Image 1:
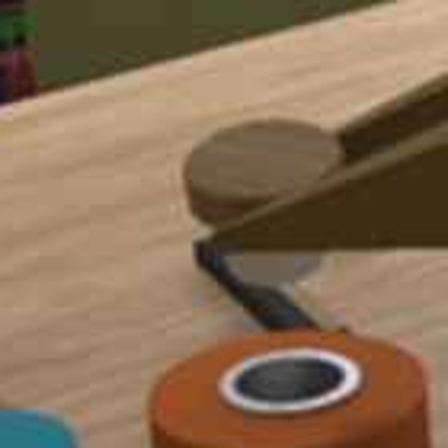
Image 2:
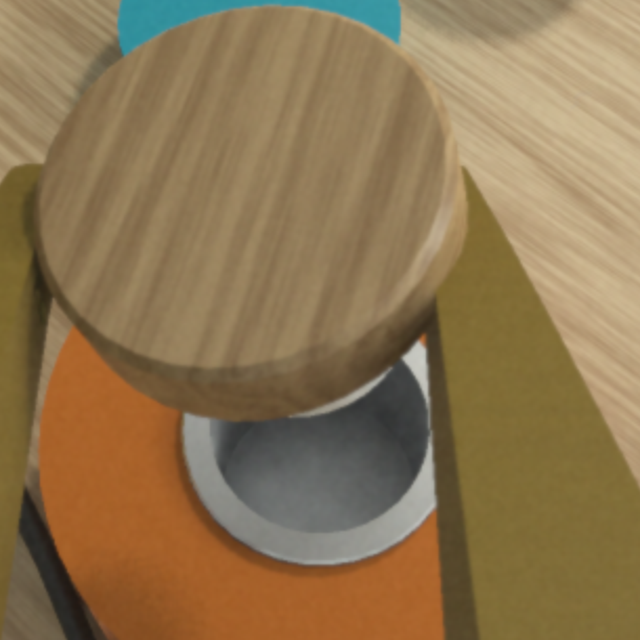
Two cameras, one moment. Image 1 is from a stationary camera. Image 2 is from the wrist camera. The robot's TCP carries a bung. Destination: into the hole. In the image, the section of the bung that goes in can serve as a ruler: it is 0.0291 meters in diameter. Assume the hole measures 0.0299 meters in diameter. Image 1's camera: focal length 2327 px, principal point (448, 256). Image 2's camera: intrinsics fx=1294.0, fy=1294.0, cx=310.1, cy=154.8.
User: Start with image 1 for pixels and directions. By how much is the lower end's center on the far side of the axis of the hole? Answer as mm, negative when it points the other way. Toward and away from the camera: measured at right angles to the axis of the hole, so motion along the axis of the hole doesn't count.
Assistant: -2
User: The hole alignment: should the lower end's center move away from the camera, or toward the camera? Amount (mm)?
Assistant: 2 mm away
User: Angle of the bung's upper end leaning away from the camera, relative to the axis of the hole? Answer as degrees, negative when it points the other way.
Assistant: -11
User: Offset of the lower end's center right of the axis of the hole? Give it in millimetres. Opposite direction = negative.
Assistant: -1
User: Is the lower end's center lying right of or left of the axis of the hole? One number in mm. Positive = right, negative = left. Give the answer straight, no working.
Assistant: -1
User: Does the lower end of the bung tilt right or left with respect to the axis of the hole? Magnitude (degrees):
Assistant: 3° right
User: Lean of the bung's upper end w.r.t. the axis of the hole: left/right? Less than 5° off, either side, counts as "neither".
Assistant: neither
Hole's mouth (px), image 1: (289, 379)
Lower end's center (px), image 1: (276, 258)
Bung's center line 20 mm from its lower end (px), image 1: (267, 193)
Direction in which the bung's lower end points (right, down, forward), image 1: [0.08, 0.84, 0.54]
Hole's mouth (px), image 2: (319, 423)
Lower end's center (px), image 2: (302, 310)
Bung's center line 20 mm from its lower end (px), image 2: (263, 226)
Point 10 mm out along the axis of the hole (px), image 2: (320, 395)
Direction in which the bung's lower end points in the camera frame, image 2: [0.19, 0.52, 0.83]
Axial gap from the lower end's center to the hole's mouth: 36 mm
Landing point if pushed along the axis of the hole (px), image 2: (303, 423)
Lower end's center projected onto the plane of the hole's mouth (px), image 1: (288, 383)
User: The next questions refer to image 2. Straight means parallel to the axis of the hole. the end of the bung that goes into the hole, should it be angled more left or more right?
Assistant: left
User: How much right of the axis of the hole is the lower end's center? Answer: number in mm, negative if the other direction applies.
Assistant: -2
